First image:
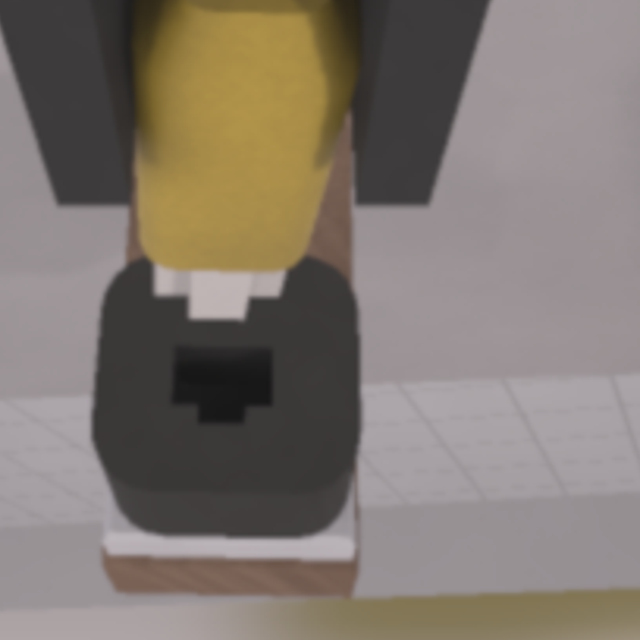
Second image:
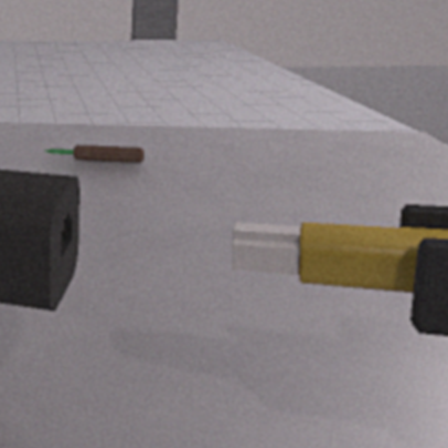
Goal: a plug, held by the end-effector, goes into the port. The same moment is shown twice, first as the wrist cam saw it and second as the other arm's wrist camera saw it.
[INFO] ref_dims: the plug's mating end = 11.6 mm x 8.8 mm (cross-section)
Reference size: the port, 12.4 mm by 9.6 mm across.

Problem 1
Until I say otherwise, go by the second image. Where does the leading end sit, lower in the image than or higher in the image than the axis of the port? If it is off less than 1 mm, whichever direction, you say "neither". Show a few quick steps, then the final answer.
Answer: Leading end at [234, 247], port at [66, 236]
Gap along the axis ≈ 42.1 mm
Pushed straight in, it lands at [66, 227]
Its miss has a component of 8.4 px toward the top of the picture
Scale that way ≈ 3.84 px/mm
Offset = 8.4 / 3.84 = 2.2 mm
Answer: higher
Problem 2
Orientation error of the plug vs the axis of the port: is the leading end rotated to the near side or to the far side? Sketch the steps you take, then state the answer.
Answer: If it were straight, the plug would be seen about 91° from end-on
It's seen about 85° from end-on
Its rear end leans 91 - 85 = 6° to the near side, so its leading end points to the far side
Answer: far side
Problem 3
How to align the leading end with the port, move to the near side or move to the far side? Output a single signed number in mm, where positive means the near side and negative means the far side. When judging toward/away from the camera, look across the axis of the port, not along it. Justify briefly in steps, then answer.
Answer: The second image: leading end at [234, 247], port at [66, 236]
The first image: leading end at [217, 262], port at [222, 375]
Let g be the gap along the axis, d the offset away from the second image's camera, and s the offset downward in the second image
s ≈ -2.2 mm
In the second image it looks 40.8 mm out along the axis: 0.98 g + 0.21 d = 40.8
In the first image it looks 0.4 mm across the axis (right is positive): -0.86 d + 0.51 s = 0.4
Solving: g = 42.0 mm, d = -1.8 mm
Answer: -1.8
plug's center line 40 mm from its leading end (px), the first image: [240, 76]
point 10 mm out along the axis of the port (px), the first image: [220, 348]
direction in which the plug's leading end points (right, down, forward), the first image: [-0.06, 0.48, 0.88]
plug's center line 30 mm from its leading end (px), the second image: [369, 257]
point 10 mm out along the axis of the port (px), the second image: [104, 240]
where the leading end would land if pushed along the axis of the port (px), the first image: [228, 398]
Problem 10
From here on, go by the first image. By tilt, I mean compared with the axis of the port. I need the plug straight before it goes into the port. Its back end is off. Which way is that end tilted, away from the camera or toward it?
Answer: Toward the camera.
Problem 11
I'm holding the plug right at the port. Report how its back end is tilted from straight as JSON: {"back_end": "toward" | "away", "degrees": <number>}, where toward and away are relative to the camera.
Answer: {"back_end": "toward", "degrees": 5}
